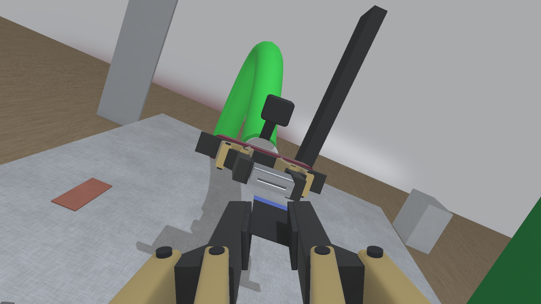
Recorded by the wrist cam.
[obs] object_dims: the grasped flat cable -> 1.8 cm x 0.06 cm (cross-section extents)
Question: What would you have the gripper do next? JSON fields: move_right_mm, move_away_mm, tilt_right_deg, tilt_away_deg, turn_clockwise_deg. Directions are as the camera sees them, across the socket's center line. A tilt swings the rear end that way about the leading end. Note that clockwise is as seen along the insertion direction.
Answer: {"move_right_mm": 2.1, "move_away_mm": 0.0, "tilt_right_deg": 2, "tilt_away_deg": -1, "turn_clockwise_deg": 0}
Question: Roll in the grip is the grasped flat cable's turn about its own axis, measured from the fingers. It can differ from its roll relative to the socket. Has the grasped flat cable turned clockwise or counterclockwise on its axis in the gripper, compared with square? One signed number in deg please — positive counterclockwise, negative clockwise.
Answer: -20
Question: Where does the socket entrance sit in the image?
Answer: (271,183)
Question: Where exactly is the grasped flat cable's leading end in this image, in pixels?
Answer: (270,199)
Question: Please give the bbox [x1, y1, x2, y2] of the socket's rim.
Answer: [257, 178, 286, 189]
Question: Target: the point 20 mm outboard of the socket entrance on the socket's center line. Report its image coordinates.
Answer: (273,193)
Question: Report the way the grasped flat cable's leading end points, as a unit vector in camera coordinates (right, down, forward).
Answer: [0.00, -0.18, 0.98]
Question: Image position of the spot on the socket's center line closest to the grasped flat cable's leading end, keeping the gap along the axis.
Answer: (274,198)
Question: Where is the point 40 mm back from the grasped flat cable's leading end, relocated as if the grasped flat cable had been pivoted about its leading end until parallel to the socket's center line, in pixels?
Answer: (274,228)
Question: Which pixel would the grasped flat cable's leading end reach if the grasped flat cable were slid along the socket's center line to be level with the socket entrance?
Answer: (268,184)
